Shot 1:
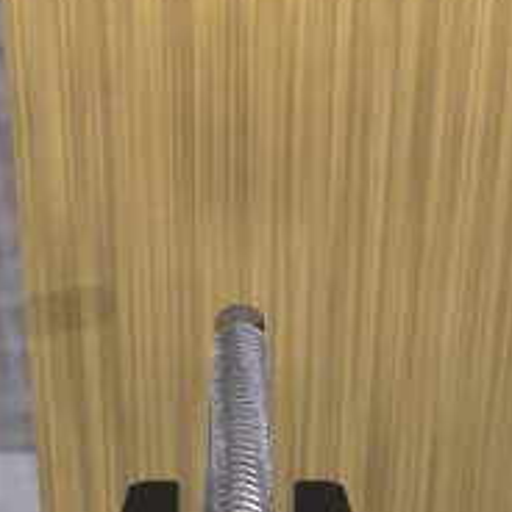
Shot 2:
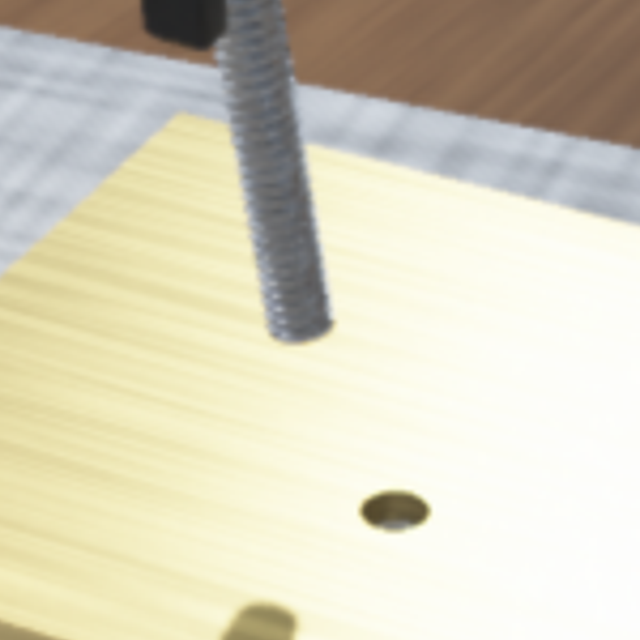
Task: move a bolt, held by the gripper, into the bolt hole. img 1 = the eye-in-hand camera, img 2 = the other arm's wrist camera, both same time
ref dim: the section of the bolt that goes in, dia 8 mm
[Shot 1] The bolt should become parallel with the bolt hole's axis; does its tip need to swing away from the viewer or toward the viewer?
Toward
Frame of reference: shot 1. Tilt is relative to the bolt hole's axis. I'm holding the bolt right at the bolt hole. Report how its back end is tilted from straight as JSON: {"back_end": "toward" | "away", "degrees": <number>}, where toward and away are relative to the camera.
{"back_end": "toward", "degrees": 8}
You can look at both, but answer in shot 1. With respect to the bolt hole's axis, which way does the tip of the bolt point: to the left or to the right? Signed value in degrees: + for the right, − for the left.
+1
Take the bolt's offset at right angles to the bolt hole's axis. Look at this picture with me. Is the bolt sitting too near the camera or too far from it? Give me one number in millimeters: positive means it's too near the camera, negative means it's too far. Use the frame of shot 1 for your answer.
+11.0 mm
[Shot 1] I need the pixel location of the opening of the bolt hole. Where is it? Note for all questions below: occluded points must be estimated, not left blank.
(240, 325)
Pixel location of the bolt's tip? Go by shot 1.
(240, 345)
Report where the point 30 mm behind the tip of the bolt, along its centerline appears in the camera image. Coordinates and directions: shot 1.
(238, 467)
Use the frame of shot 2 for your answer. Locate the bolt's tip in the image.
(302, 329)
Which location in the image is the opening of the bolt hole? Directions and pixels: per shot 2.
(395, 510)
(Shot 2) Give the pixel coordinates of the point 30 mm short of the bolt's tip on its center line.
(257, 79)
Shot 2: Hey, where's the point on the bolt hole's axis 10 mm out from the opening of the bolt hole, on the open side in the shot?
(394, 438)
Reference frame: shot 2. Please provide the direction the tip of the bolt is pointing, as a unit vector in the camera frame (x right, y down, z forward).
[0.09, 0.78, 0.62]
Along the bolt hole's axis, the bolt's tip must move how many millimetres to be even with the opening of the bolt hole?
21.3 mm
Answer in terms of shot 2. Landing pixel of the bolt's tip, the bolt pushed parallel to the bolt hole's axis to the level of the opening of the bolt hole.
(308, 486)
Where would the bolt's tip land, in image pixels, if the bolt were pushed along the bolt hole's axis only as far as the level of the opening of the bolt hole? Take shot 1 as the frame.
(240, 268)
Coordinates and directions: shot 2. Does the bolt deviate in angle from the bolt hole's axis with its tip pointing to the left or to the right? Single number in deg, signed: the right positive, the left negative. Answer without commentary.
+7
